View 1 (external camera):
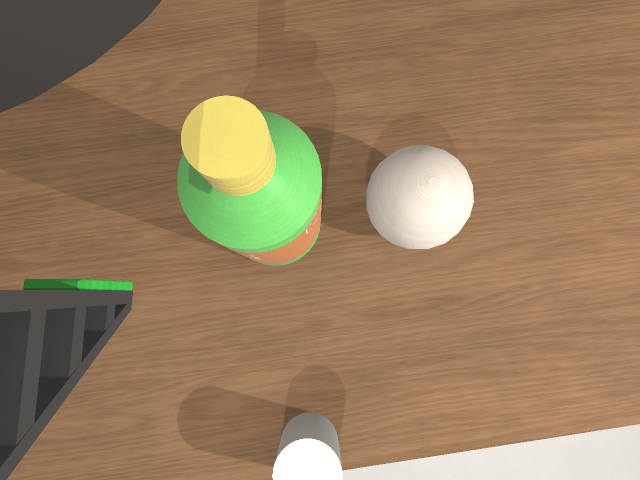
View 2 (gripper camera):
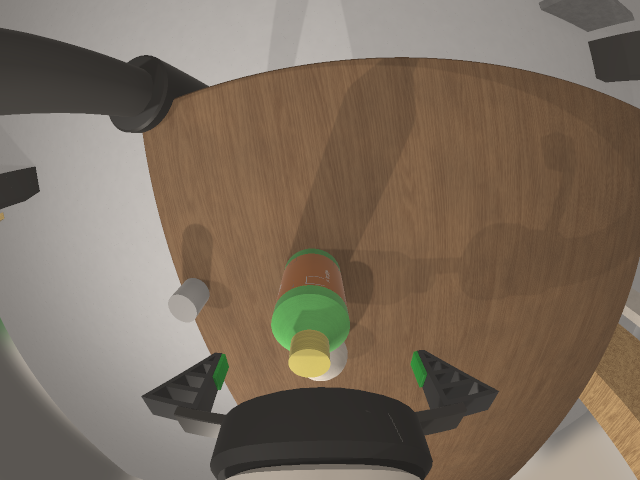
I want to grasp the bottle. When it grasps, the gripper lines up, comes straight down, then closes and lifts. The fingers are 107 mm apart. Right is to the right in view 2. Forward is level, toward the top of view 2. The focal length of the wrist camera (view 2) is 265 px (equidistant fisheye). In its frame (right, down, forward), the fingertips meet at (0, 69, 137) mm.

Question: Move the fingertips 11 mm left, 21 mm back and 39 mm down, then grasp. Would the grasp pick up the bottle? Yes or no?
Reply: Yes
